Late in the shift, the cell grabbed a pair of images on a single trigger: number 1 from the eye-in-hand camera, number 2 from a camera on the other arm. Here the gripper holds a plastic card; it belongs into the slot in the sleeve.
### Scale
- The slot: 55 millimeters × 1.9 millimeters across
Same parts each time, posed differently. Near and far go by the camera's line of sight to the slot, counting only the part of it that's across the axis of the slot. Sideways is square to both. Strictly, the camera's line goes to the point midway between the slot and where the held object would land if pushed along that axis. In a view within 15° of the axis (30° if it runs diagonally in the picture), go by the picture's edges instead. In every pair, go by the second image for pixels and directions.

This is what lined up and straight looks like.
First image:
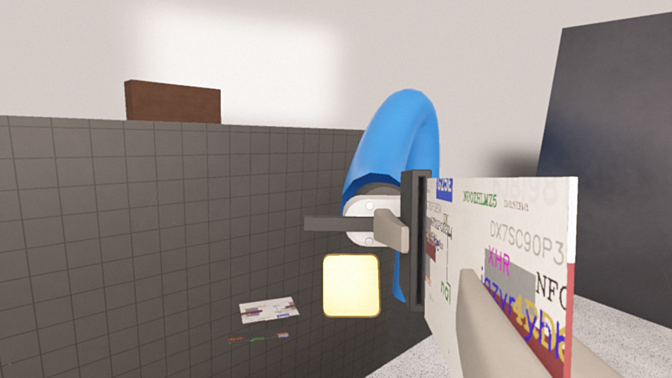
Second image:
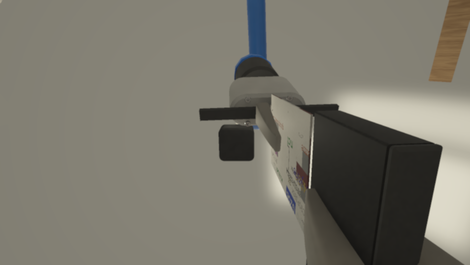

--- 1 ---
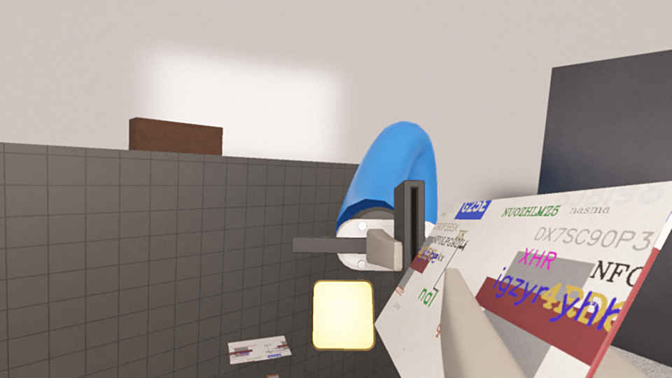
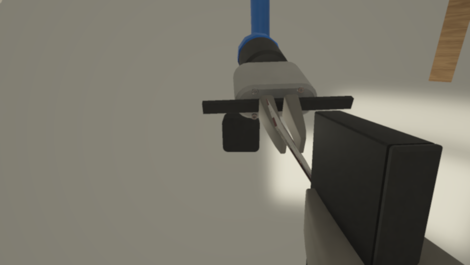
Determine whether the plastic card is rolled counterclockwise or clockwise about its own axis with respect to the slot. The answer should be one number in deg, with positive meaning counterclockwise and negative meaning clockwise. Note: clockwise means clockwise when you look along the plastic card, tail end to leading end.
-32

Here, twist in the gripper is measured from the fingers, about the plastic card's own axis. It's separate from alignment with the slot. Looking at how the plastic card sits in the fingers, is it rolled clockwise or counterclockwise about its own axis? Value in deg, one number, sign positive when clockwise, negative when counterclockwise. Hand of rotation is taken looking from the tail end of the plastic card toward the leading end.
32

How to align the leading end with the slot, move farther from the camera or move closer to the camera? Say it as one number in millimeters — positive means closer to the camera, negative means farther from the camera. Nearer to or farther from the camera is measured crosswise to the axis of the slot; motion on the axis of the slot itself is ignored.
-2
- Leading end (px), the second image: (315, 187)
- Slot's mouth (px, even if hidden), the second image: (321, 196)

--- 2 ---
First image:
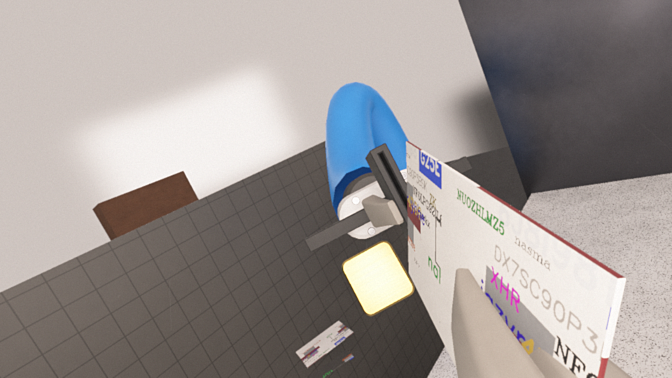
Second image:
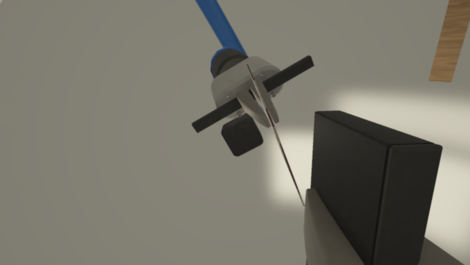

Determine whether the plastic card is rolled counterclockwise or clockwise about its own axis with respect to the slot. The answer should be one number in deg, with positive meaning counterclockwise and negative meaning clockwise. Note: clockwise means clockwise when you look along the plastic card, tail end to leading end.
-22

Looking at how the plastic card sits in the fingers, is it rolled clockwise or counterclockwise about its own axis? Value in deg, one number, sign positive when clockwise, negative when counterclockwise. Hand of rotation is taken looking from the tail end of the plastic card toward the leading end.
-5
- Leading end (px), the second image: (291, 172)
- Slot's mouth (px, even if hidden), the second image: (321, 196)

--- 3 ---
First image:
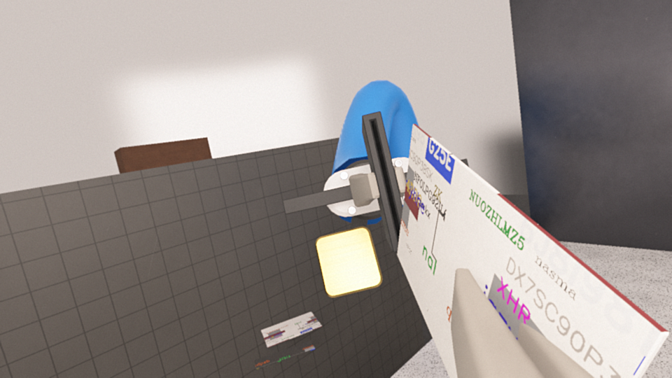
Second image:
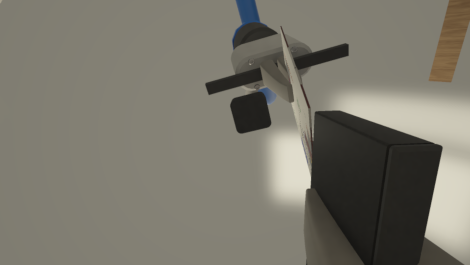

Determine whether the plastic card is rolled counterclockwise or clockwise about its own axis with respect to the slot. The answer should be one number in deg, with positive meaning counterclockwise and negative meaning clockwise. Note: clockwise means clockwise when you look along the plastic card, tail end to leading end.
-14

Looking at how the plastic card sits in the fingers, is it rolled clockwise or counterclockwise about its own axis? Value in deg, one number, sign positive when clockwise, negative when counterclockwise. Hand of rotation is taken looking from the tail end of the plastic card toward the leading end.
2

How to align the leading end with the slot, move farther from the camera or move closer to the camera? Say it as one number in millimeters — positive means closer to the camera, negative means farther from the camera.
-3
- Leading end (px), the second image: (313, 157)
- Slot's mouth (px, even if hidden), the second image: (321, 196)

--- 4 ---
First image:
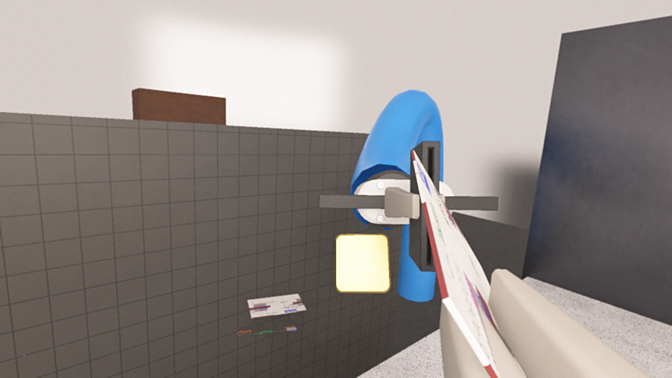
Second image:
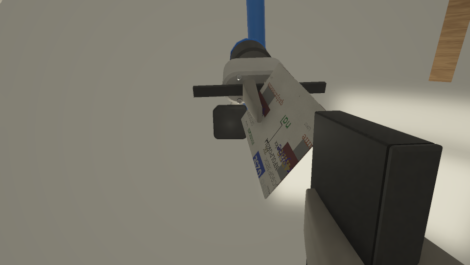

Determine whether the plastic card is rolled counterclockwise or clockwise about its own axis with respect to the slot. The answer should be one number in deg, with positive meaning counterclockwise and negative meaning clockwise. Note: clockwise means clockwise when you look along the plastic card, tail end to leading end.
31

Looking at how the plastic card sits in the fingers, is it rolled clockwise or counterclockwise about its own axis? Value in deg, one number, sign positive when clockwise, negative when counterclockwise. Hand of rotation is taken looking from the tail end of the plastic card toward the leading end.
-32

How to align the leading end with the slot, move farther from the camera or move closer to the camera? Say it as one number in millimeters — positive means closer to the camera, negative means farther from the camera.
0
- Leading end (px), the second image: (296, 163)
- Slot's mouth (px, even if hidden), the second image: (321, 196)
